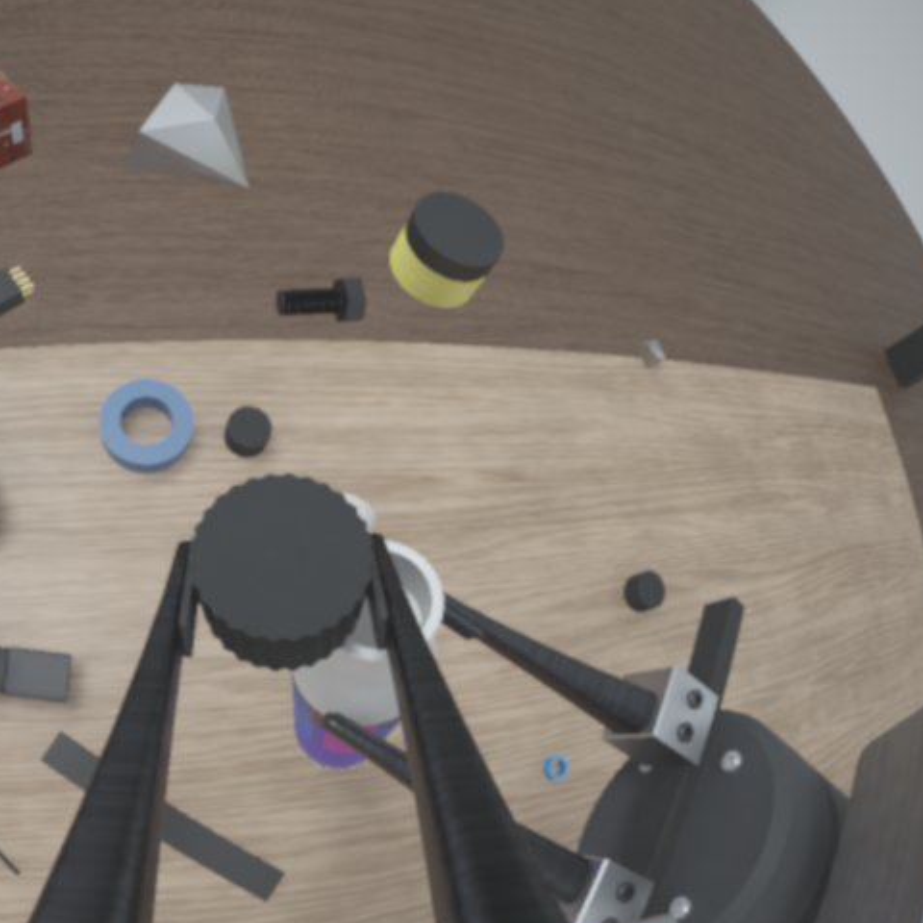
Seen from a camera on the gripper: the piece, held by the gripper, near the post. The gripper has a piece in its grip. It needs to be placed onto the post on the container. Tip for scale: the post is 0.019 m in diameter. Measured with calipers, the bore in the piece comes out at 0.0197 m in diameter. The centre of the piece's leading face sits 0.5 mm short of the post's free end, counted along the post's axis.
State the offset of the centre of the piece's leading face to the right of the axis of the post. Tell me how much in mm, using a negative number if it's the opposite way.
-14.2

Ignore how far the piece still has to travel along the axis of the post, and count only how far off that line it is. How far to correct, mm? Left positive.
-14.2 mm

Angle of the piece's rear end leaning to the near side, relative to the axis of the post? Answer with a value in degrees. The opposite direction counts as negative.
-1.6

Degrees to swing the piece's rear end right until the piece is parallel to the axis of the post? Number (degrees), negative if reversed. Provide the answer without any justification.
-0.9
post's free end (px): (379, 598)
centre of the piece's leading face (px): (282, 593)
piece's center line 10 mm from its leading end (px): (281, 565)
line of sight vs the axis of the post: 20.9 degrees
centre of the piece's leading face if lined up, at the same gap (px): (380, 596)
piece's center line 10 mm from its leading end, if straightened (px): (280, 567)
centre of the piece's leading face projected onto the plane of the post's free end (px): (282, 594)
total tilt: 1.8 degrees
